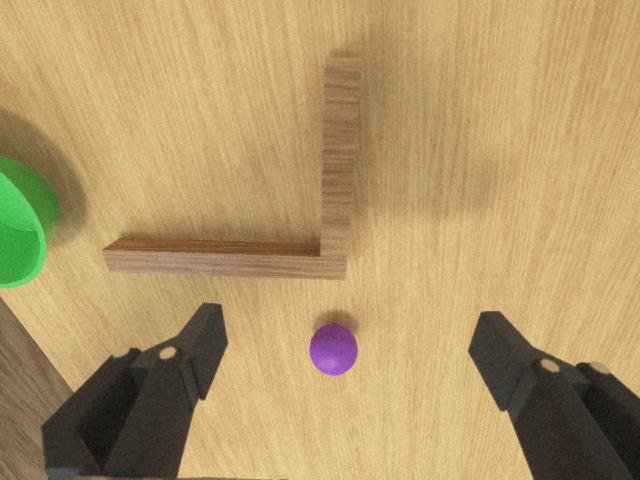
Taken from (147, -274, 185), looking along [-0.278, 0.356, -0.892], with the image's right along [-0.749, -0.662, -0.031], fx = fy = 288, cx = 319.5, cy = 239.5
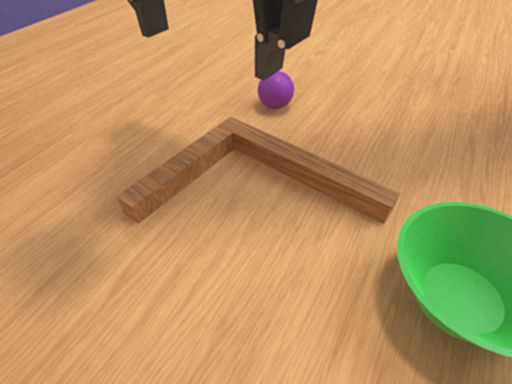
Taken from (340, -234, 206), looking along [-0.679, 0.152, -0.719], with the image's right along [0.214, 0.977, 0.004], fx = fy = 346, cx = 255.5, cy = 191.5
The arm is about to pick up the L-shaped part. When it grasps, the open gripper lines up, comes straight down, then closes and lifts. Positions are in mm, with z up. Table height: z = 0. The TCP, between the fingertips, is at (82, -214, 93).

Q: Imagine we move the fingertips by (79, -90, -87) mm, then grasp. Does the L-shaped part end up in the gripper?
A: No

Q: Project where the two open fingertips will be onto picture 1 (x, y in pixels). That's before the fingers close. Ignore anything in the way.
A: (246, 23) and (454, 25)
